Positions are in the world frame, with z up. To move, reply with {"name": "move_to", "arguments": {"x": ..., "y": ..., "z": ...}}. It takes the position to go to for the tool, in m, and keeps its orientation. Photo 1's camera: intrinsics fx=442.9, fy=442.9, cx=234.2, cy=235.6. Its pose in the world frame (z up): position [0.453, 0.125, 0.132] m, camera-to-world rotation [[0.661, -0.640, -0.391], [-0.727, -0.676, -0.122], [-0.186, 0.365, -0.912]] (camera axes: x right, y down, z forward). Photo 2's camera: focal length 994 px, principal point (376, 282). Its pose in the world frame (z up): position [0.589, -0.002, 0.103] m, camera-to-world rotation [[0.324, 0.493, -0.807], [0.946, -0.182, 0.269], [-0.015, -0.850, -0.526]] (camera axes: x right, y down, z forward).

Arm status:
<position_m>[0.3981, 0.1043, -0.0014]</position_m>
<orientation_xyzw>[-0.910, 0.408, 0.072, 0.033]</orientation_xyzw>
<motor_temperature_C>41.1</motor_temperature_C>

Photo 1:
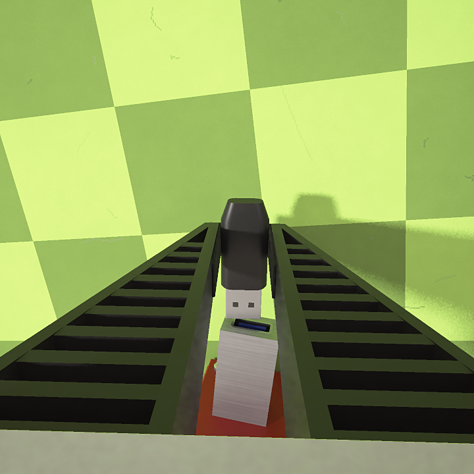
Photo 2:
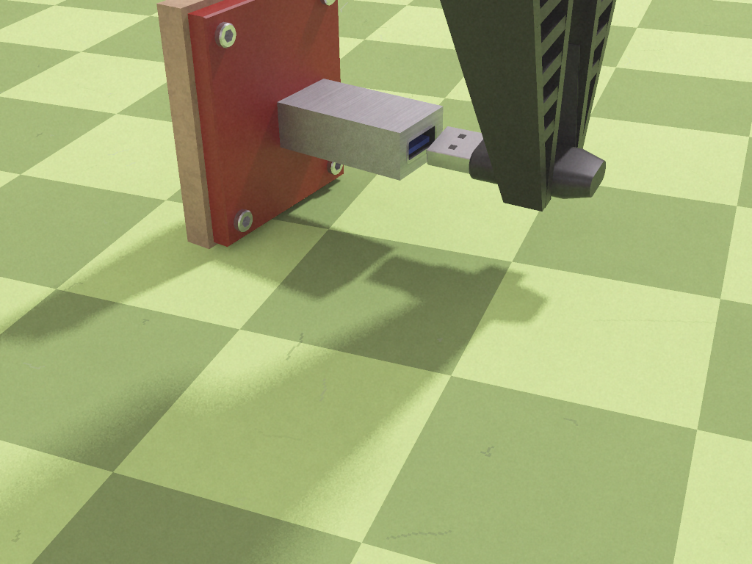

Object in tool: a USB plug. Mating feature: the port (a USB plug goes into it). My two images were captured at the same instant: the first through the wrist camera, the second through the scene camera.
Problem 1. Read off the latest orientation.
[-0.910, 0.408, 0.072, 0.033]
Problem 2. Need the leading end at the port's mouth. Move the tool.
{"name": "move_to", "arguments": {"x": 0.3985, "y": 0.1001, "z": 0.0000}}
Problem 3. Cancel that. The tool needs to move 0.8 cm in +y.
{"name": "move_to", "arguments": {"x": 0.3981, "y": 0.1123, "z": -0.0014}}
